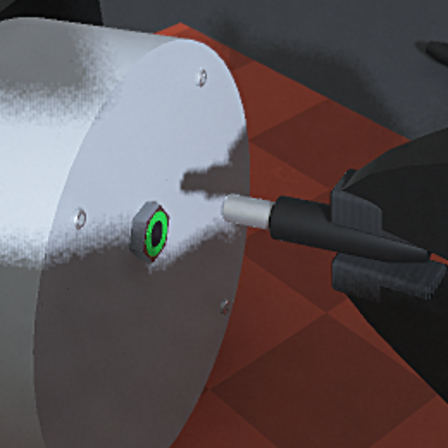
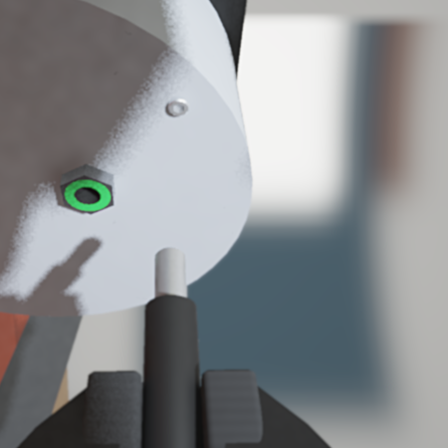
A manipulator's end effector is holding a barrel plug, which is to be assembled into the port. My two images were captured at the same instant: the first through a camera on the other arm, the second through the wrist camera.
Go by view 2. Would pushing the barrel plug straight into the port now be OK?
No. Move the barrel plug 17.0 mm to the left and 9.8 mm further from the camera. Then guide it straight in.
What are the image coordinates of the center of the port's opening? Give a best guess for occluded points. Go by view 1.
(156,233)
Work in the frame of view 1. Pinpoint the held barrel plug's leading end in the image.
(225,206)
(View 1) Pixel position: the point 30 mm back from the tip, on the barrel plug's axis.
(373,236)
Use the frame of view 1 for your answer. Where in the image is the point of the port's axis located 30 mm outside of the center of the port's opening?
(285,261)
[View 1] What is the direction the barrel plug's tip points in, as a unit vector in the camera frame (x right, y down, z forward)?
[-0.93, -0.20, 0.30]
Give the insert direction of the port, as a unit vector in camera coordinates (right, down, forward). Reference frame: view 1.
[-0.93, -0.20, 0.30]
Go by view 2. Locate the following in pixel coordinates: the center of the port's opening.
(87,195)
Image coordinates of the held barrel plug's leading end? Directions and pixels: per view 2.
(169,253)
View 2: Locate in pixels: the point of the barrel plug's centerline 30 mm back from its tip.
(172,432)
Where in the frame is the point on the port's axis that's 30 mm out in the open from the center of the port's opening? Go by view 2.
(70,320)
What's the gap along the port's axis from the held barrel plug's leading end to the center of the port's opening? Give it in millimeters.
21.3 mm
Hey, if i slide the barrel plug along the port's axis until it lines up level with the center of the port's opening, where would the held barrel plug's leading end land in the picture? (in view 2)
(168,169)
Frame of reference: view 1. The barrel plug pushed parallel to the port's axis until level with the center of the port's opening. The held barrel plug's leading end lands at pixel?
(127,187)
